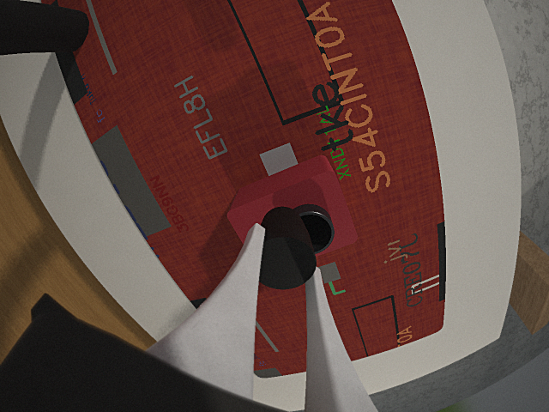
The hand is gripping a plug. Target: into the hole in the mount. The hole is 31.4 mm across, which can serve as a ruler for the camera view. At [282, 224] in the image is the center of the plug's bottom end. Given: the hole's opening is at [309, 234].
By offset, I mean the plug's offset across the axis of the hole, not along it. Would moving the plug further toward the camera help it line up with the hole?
No
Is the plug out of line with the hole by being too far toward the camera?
Yes
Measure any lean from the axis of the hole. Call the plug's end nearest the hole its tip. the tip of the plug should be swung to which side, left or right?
right
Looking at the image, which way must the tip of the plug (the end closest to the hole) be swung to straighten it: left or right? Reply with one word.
right
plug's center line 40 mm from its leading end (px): [283, 264]
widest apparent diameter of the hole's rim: 45 px
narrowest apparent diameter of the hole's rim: 38 px
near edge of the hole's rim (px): [308, 214]
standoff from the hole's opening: 14 mm
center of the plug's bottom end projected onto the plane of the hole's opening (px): [282, 214]
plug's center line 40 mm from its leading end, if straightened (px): [280, 264]
